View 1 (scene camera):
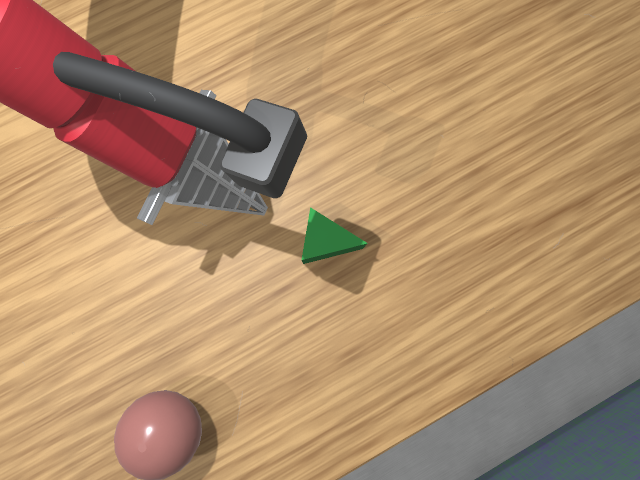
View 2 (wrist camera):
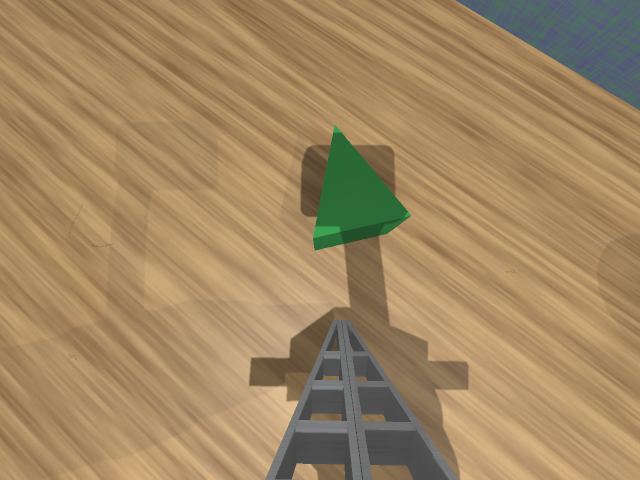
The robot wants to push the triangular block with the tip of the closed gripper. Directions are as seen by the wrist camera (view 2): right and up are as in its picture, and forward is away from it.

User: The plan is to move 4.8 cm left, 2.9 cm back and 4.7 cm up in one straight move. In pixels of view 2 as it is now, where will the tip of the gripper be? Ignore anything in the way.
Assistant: [200, 213]

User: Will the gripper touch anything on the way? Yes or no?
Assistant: No
